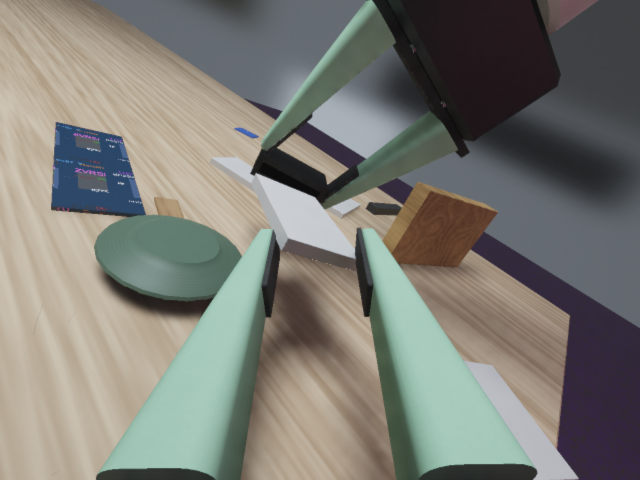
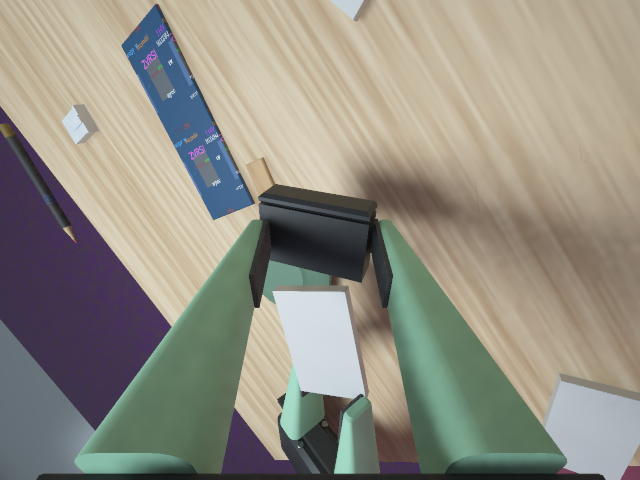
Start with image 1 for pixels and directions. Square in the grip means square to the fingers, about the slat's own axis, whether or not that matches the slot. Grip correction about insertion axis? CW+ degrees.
-31°
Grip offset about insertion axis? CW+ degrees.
+31°
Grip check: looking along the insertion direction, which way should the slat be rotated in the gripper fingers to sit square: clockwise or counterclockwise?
Counterclockwise
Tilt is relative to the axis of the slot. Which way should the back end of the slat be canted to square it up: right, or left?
It should be canted left.
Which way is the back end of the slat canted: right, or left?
It's canted right.
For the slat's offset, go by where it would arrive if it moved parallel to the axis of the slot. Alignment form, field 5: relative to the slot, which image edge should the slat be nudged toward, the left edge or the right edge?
Right edge
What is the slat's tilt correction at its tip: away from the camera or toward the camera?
The tip needs 2° away from the camera.
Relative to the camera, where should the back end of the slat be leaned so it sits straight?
Toward the camera
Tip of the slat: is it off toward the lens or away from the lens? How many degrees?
Toward the lens, 2°
